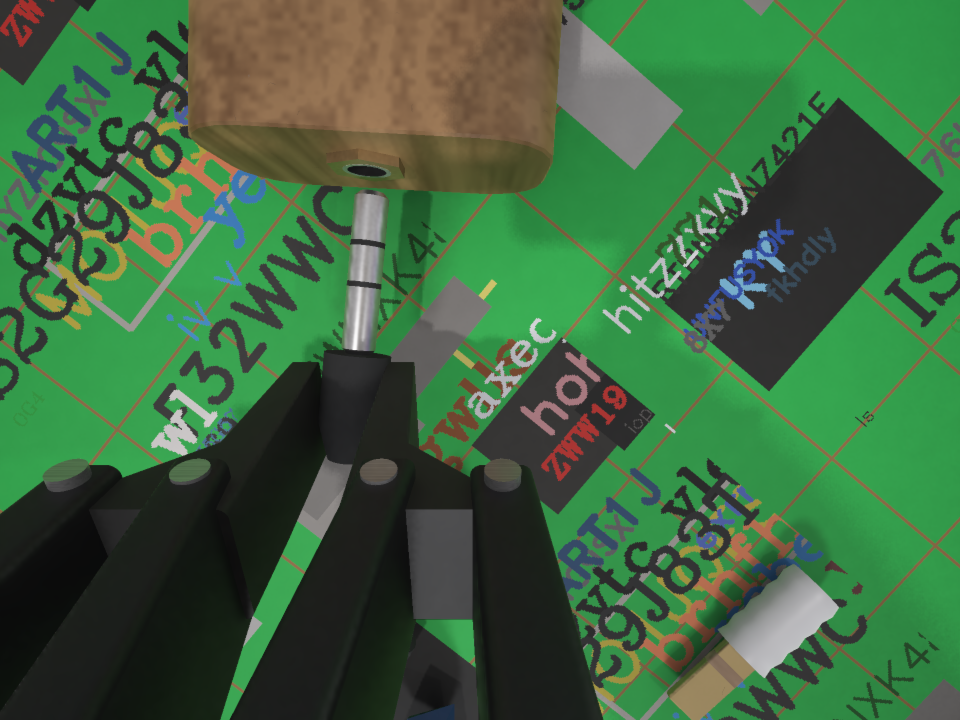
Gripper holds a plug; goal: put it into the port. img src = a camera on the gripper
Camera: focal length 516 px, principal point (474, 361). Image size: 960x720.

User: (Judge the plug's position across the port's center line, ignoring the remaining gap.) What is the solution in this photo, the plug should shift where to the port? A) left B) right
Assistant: A
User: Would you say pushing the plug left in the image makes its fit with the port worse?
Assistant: No
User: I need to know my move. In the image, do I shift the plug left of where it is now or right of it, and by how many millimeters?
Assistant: Left of it, 1.1 mm
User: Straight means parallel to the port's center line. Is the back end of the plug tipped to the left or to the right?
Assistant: left
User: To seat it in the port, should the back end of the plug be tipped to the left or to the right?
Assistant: right
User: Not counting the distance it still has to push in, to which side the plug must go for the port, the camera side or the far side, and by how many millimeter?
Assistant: To the camera side, 3.3 mm.
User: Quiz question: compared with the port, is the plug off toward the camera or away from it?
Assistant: Away from it
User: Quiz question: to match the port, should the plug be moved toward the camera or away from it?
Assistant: Toward it
